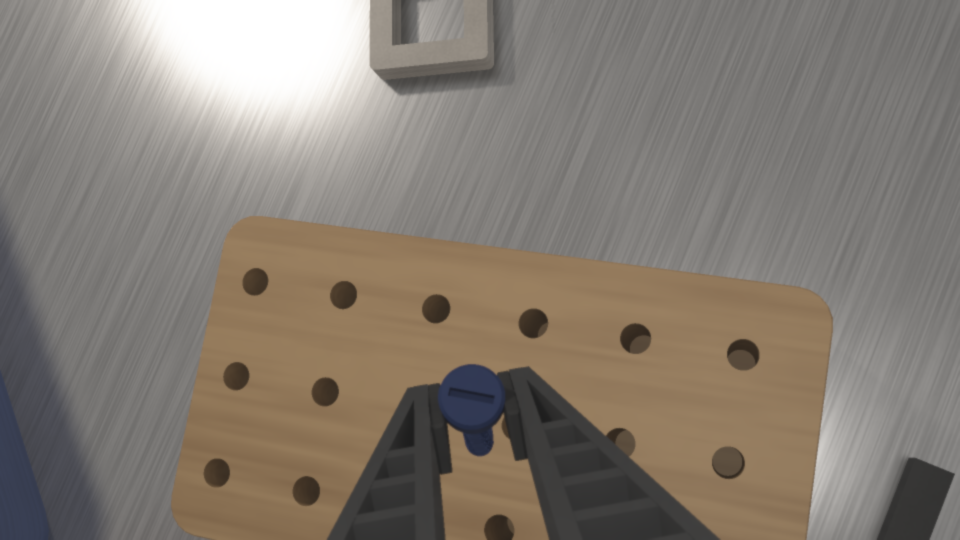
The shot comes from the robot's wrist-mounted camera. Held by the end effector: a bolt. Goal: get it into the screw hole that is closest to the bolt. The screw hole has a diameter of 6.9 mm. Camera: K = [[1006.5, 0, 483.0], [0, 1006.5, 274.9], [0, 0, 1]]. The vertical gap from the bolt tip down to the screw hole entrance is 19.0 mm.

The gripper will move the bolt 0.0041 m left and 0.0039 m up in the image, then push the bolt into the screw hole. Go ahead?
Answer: Not yet. That move goes the wrong way. Swing the bolt's tail end 11° left and 11° down in the image, pivoting on its tip. Shift the bolt 0.0041 m right and 0.0039 m up in the image. Then guide it straight in.
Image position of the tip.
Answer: (479, 442)
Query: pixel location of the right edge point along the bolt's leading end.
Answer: (493, 443)
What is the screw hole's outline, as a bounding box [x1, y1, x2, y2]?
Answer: [501, 410, 531, 441]
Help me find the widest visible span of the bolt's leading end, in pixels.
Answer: 28 px
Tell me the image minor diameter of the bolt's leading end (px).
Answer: 27 px
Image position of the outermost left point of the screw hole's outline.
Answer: (501, 425)
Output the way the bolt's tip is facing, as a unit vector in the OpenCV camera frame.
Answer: [0.03, 0.35, 0.94]
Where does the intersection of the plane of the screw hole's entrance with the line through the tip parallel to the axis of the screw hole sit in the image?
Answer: (498, 443)
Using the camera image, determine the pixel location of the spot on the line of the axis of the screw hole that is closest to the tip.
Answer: (498, 423)
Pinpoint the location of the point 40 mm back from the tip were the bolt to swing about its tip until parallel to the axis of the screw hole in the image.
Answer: (425, 441)
